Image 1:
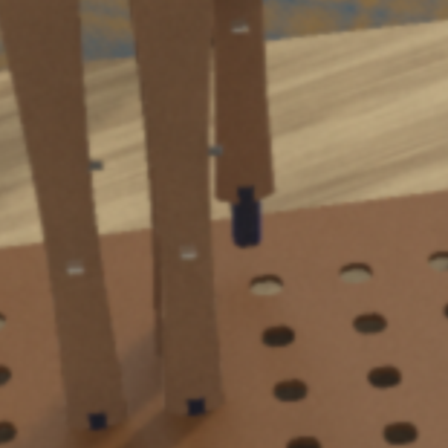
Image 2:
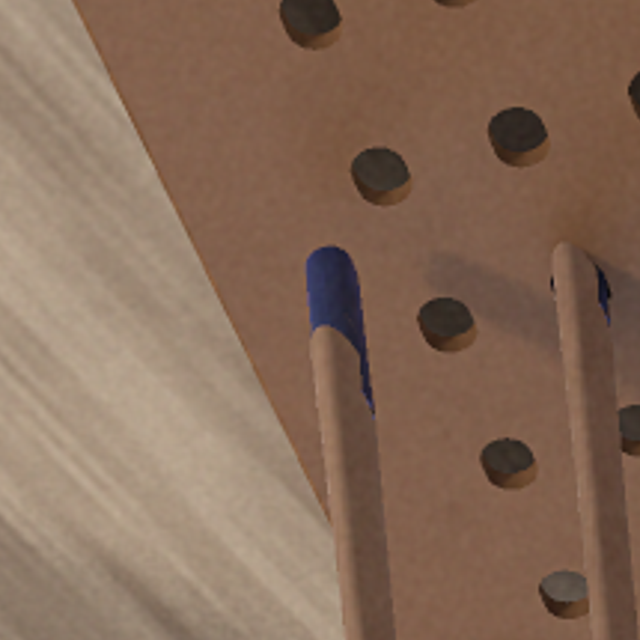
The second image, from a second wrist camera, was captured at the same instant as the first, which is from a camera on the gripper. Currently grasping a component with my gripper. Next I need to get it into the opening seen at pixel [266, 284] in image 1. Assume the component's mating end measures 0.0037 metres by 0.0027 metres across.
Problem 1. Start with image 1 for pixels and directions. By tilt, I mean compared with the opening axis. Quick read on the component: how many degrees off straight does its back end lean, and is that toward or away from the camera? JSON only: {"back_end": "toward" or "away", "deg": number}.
{"back_end": "toward", "deg": 4}
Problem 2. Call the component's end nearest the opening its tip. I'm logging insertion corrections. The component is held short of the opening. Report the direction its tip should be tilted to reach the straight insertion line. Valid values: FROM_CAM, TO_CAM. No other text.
TO_CAM
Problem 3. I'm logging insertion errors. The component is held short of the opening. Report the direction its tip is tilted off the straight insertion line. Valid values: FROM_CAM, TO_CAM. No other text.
FROM_CAM
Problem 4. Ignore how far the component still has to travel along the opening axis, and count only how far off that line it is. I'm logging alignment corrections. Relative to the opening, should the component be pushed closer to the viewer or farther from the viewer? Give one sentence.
It should be pushed closer to the viewer.
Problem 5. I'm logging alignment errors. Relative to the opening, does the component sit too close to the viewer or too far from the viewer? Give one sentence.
It sits too far from the viewer.
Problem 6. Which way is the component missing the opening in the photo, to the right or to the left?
It's missing it to the left.
